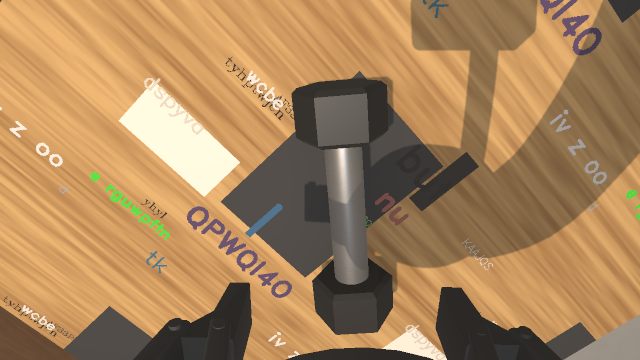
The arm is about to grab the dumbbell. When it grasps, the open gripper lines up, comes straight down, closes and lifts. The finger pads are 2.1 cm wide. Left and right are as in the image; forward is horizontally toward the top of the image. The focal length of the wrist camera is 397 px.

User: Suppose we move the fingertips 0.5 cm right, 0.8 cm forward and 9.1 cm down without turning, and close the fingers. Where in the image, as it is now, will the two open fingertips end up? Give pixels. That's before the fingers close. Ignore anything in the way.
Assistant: (284, 200) and (409, 202)

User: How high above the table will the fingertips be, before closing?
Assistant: 3.9 cm

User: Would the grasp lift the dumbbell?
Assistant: No.
